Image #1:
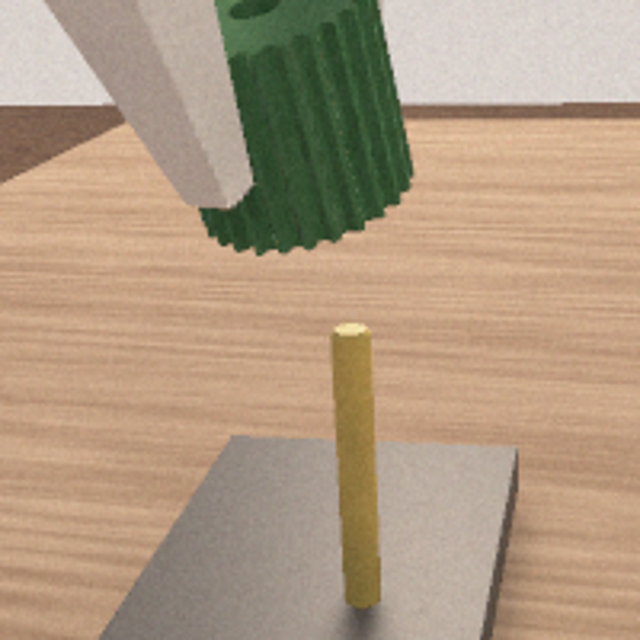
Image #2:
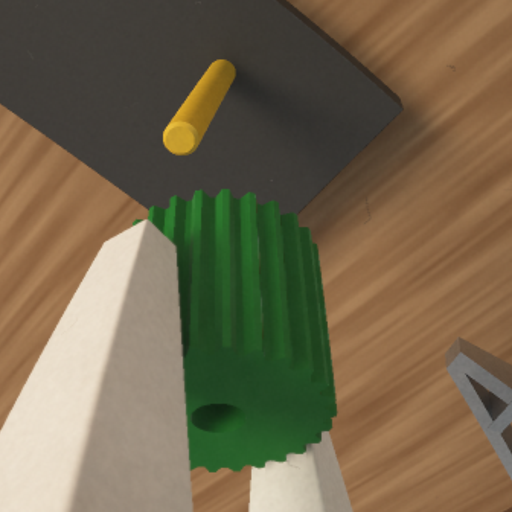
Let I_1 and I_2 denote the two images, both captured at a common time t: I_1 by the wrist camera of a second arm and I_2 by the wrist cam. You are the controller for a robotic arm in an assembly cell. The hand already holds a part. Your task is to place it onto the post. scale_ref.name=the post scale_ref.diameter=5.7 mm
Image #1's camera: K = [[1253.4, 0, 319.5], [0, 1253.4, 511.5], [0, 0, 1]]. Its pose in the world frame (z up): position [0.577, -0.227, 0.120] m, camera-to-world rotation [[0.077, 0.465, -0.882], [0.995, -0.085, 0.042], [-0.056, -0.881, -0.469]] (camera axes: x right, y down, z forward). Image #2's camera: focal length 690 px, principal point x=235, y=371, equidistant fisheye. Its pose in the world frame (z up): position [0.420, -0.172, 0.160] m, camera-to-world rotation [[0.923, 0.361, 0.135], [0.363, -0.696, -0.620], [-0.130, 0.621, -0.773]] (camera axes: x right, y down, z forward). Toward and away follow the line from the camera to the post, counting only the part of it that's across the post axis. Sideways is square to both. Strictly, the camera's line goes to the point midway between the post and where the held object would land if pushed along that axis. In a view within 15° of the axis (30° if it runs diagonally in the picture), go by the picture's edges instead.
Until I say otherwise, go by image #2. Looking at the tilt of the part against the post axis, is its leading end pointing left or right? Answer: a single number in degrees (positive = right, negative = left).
-13
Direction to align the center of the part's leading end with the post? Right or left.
Left
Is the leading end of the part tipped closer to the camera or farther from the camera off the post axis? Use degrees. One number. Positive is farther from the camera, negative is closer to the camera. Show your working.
Leading end at x=218, y=266
20 mm back along its center line: x=218, y=393
If it were straight, that would be at x=191, y=358
The difference has a component of 28.0 px farther from the camera
At about 6.97 px/mm, that's 28.0 / 6.97 = 4.0 mm
Its tail end leans asin(4.0 / 20) = 12° that way, so its leading end points closer to the camera
Answer: -12
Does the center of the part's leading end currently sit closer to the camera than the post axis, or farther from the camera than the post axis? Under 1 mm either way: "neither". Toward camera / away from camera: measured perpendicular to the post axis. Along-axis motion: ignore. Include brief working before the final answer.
Image #2: leading end at x=218, y=266, post at x=180, y=139
Image #1: leading end at x=307, y=194, post at x=350, y=328
Let g be the gap along the axis, d the offset away from image #2's camera, and s the offset to the right in image #2
s ≈ 12.1 mm
In image #2 it looks 11.6 mm out along the axis: 0.39 g + 0.91 d - 0.13 s = 11.6
In image #1 it looks 16.4 mm out along the axis: 0.94 g - 0.02 d - 0.34 s = 16.4
Solving: g = 21.9 mm, d = 5.1 mm
Answer: Farther
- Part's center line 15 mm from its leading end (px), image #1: x=275, y=77
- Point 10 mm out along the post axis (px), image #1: x=347, y=258
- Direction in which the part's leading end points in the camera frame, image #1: [0.24, 0.71, 0.66]
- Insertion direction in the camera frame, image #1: [0.06, 0.88, 0.47]
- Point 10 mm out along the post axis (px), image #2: x=166, y=163
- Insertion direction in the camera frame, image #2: [0.13, -0.62, 0.77]
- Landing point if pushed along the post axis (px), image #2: x=239, y=197
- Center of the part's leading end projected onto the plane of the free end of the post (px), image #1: x=318, y=363
